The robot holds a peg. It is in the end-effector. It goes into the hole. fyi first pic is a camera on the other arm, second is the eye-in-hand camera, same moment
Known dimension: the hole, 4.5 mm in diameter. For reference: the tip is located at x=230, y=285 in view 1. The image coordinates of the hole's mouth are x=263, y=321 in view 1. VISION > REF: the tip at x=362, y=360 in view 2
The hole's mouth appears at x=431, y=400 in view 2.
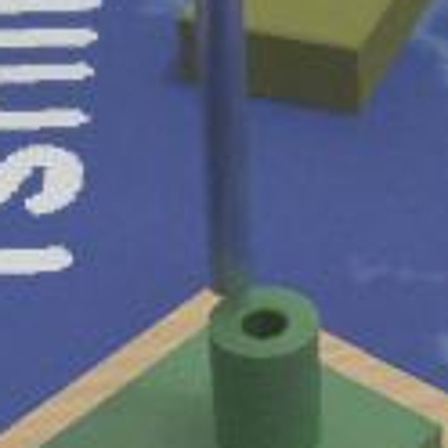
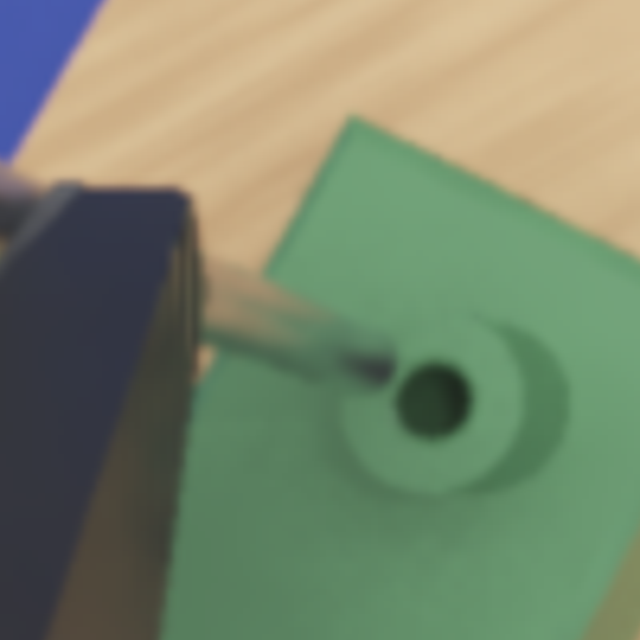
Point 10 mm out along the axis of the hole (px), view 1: x=258, y=233
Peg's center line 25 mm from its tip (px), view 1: x=220, y=42
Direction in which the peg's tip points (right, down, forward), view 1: [-0.02, 0.80, 0.59]
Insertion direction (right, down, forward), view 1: [0.00, 0.77, 0.64]
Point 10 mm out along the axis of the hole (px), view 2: x=386, y=396
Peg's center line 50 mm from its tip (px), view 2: x=27, y=231
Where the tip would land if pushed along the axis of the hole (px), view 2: x=371, y=362
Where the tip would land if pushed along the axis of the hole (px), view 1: x=232, y=301
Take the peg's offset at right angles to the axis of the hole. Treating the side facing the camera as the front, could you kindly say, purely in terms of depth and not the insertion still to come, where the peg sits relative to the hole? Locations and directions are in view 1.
Behind it
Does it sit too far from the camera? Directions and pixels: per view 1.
Yes.
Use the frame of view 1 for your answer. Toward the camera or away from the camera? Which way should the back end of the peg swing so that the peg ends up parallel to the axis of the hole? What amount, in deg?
Toward, 3.3°
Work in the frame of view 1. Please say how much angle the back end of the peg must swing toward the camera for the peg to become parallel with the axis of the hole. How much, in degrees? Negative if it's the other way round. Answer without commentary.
3.3
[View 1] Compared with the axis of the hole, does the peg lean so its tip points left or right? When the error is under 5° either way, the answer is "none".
none
